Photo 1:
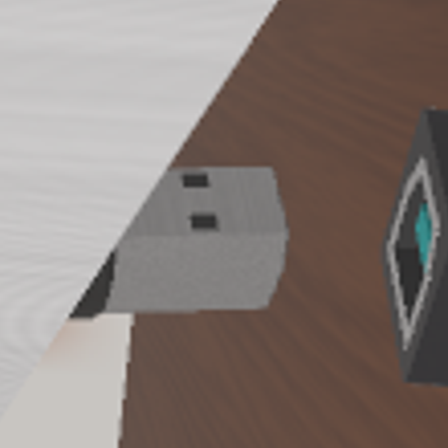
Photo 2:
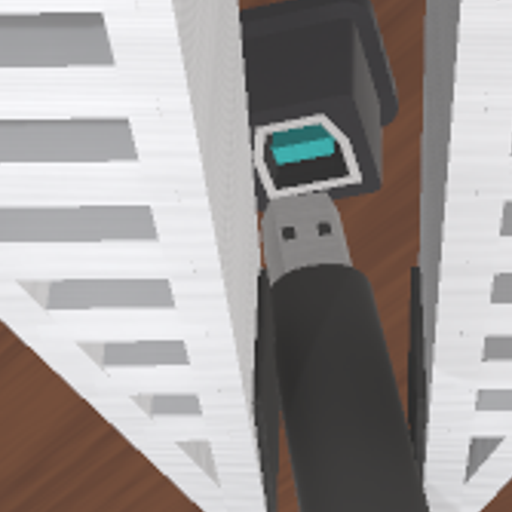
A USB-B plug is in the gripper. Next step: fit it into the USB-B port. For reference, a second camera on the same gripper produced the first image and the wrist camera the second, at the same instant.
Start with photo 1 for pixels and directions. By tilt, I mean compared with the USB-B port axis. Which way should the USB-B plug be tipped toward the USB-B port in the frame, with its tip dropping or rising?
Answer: dropping

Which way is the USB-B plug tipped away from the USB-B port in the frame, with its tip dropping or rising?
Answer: rising

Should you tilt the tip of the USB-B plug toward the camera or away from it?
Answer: toward

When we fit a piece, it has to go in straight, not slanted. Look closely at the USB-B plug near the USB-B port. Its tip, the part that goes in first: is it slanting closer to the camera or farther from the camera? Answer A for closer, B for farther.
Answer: B

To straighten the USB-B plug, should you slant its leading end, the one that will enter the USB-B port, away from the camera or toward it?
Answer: toward
